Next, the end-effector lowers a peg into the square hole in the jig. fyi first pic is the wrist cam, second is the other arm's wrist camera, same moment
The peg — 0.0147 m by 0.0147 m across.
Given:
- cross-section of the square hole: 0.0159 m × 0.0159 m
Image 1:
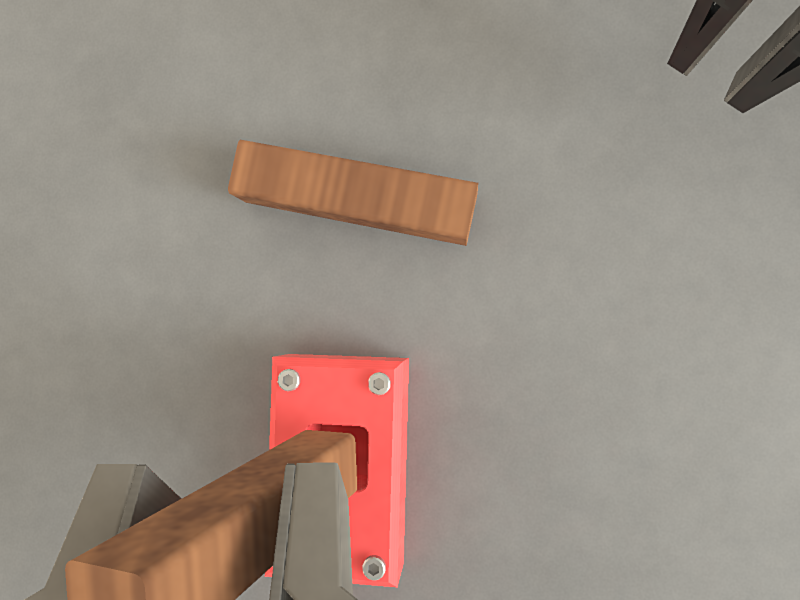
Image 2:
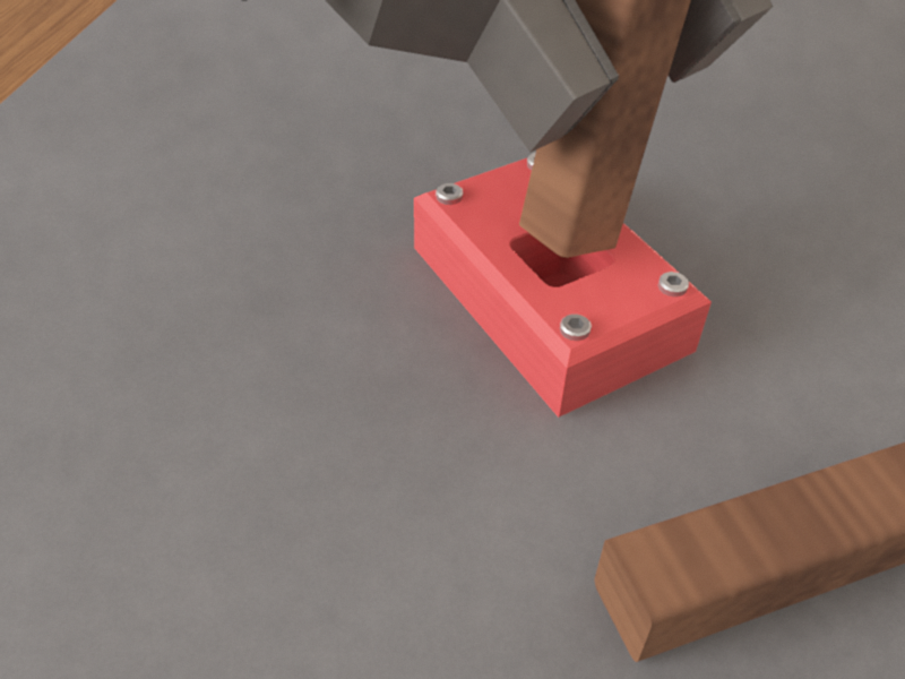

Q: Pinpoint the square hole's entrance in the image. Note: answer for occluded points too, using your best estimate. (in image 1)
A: [336, 457]
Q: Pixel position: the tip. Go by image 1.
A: [328, 461]
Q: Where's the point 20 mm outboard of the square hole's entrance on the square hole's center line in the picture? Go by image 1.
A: [314, 479]
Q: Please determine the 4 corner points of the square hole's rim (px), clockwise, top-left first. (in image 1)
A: [306, 423], [368, 426], [366, 491], [303, 487]
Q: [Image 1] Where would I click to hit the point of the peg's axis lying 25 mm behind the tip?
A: [269, 503]
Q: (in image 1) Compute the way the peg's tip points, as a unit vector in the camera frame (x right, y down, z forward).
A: [0.36, -0.07, 0.93]
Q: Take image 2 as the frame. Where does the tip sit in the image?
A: [567, 235]
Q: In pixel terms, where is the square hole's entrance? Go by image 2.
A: [561, 251]
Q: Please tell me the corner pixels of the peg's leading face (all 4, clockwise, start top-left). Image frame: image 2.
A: [515, 222], [571, 213], [619, 247], [563, 258]
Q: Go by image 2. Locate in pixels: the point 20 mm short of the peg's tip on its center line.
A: [593, 138]
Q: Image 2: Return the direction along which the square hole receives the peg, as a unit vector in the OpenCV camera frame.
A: [-0.02, 0.69, 0.73]
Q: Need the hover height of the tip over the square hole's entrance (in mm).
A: 3.8
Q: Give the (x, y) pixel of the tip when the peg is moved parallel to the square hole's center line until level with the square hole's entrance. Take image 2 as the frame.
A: [565, 249]
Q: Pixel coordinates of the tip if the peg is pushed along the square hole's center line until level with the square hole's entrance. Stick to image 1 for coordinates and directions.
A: [332, 457]
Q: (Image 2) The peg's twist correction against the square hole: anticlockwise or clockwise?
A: The twist correction is clockwise.
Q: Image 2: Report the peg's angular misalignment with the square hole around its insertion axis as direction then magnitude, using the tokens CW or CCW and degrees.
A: CCW 2
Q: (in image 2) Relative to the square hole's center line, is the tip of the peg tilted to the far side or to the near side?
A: Near side
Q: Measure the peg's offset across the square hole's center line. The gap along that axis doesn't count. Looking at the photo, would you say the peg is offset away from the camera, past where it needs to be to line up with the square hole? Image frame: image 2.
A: Yes
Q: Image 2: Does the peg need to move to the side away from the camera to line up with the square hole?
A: No
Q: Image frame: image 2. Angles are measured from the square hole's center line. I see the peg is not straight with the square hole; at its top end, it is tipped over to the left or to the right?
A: It is tipped to the right.
